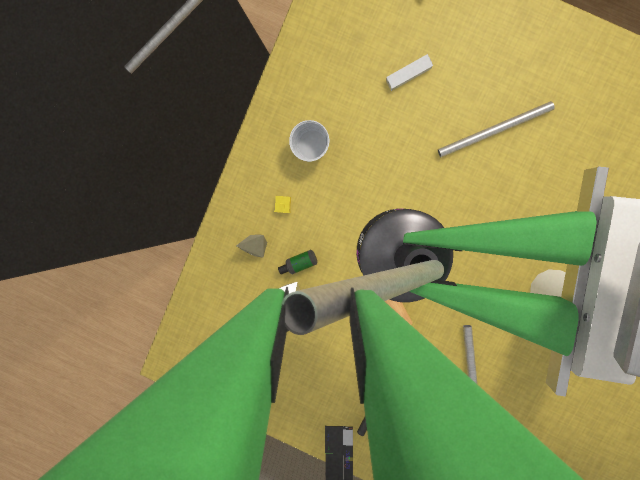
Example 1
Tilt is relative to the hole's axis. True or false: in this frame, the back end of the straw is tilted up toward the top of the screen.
True
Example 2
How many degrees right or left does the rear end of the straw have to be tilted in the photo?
29° right.
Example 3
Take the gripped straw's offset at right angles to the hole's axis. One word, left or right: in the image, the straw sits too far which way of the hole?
right
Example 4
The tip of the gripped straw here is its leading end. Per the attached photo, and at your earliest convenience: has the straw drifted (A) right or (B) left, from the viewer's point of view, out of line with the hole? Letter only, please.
A
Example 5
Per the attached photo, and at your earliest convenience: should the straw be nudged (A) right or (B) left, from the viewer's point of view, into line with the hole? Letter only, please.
B
